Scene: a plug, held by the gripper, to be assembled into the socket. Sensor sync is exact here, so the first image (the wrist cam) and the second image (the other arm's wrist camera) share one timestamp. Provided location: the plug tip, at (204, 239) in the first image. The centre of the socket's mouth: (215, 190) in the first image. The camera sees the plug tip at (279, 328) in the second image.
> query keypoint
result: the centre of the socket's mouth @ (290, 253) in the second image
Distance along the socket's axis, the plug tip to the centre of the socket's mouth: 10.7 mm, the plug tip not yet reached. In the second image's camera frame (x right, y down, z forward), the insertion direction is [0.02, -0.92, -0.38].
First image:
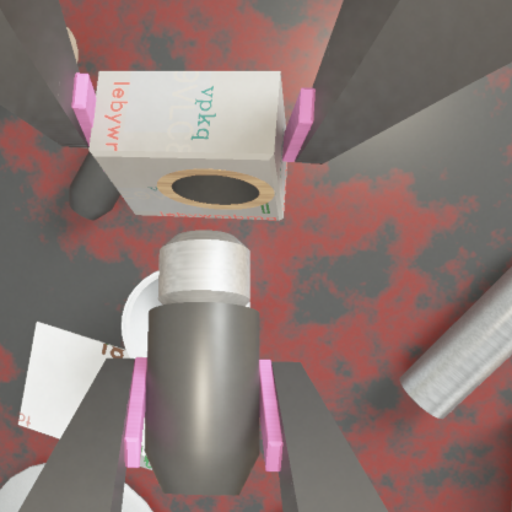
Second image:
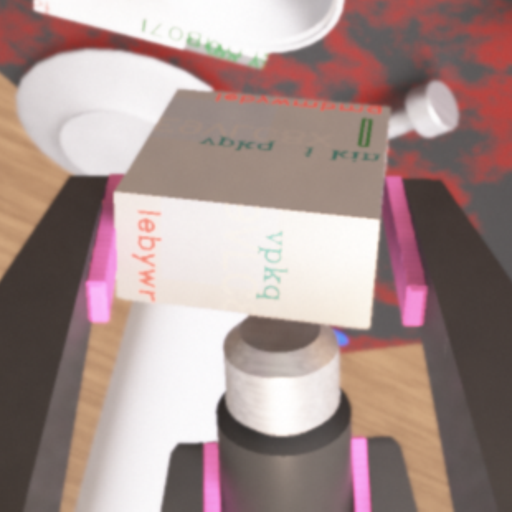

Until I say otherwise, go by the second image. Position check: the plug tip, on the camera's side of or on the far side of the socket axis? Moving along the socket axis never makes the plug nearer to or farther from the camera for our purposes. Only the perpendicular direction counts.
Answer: camera's side
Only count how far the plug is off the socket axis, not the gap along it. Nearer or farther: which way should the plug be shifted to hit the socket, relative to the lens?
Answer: Farther
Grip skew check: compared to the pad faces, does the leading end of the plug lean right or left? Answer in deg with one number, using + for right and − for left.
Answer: 0.0
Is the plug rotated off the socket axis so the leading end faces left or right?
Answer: left
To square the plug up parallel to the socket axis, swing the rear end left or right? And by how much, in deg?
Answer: 4.5° left
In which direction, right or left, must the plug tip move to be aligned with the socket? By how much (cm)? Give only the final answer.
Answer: 0.09 cm right
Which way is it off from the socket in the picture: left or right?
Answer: Left
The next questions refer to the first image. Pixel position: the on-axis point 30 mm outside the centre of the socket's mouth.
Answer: (200, 345)
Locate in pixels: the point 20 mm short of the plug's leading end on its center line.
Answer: (203, 346)
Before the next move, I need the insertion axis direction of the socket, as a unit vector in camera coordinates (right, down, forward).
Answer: [0.10, -0.97, 0.21]
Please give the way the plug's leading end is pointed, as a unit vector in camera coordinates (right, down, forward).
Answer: [0.03, -0.97, 0.23]
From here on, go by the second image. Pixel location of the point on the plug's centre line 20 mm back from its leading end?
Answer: (284, 442)
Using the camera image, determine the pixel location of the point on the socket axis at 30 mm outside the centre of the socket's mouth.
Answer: (281, 424)
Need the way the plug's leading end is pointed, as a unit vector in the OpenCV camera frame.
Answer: [-0.05, -0.93, -0.36]
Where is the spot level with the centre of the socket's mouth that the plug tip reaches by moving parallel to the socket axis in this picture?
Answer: (282, 263)
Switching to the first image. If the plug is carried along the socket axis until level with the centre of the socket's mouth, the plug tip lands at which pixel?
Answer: (209, 185)
